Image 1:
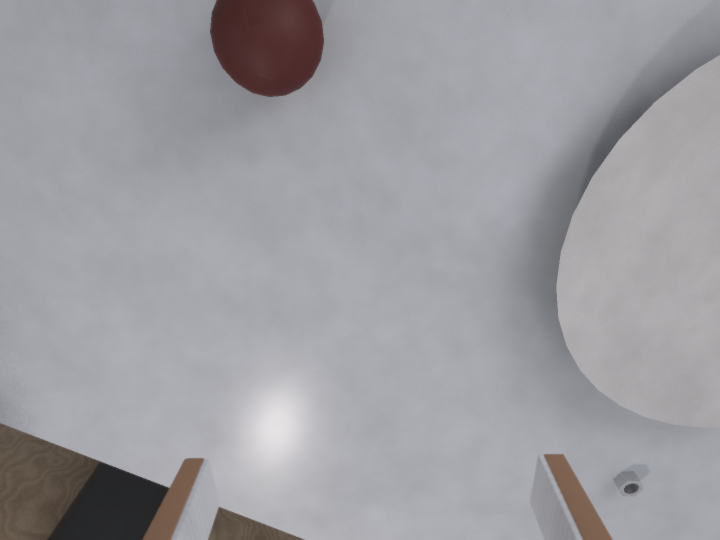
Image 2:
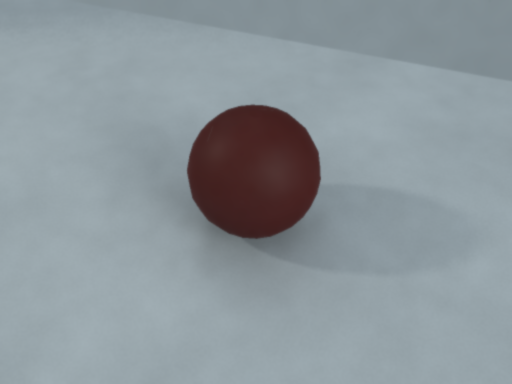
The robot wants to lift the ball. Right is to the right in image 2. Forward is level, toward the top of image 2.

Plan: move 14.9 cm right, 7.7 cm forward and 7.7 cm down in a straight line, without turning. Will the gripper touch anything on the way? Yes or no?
No
